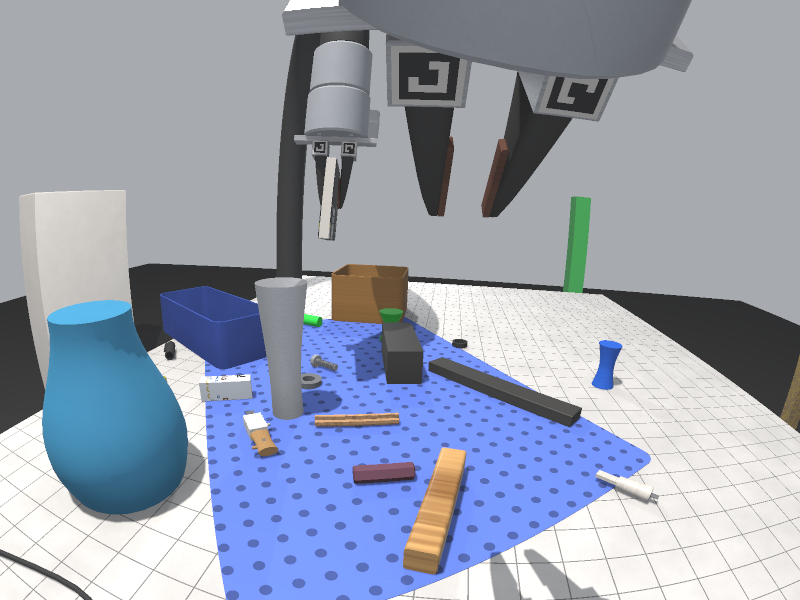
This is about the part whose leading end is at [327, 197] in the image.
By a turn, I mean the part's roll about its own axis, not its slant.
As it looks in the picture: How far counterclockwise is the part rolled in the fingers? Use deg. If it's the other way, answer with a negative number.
-2

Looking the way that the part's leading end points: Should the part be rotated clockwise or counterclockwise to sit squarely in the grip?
clockwise
